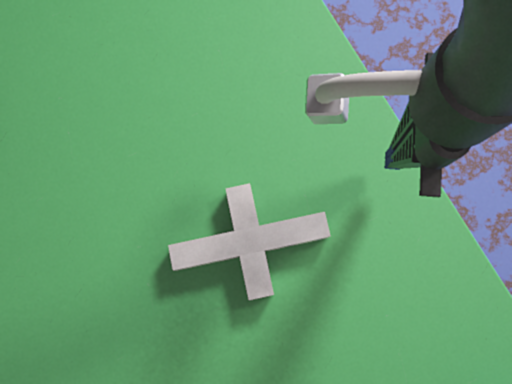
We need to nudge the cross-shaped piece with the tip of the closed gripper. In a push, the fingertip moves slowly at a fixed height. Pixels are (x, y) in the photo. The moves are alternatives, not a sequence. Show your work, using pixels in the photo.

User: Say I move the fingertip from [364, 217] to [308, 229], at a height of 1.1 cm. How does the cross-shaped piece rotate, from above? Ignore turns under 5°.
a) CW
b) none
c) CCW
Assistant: Center of mass: [249, 241]
The line of the push goes through the center of mass.
That leaves almost no lever to turn it.
Answer: b

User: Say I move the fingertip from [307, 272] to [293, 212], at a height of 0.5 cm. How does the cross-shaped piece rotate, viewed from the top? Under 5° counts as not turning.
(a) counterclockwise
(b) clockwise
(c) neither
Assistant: Center of mass: [249, 241]
Looking along the push, its line passes 4.4 cm right of the center of mass.
Pushing on the right turns it counterclockwise.
Answer: a

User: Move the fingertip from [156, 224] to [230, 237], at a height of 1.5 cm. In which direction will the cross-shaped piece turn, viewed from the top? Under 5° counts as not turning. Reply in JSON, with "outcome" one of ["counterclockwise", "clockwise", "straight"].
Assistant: Center of mass: [249, 241]
The line of the push goes through the center of mass.
The fingertip meets that side 68° from head-on, so it slides along it, and the force ends up right of the center of mass.
That turns it counterclockwise.
Answer: {"outcome": "counterclockwise"}

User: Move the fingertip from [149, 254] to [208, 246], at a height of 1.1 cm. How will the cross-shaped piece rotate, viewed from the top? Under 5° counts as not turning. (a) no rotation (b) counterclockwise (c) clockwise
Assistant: Center of mass: [249, 241]
The line of the push goes through the center of mass.
That leaves almost no lever to turn it.
Answer: a

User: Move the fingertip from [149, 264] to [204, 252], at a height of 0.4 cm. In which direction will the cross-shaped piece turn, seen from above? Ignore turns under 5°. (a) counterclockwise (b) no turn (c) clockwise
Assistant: Center of mass: [249, 241]
The line of the push goes through the center of mass.
That leaves almost no lever to turn it.
Answer: b
